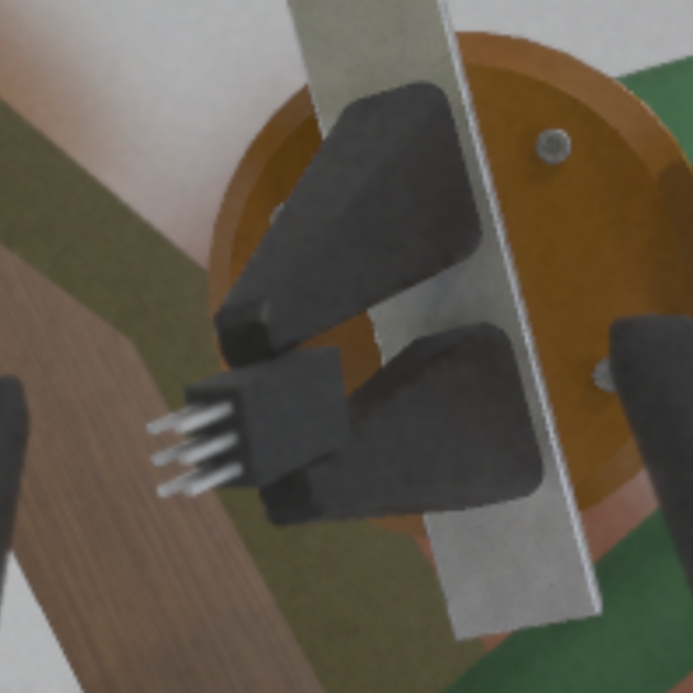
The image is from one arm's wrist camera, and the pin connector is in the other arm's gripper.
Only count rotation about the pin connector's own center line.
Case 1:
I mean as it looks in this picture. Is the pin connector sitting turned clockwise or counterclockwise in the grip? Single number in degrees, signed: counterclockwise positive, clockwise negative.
-8

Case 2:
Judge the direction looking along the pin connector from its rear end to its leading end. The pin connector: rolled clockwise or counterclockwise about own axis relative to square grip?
Counterclockwise
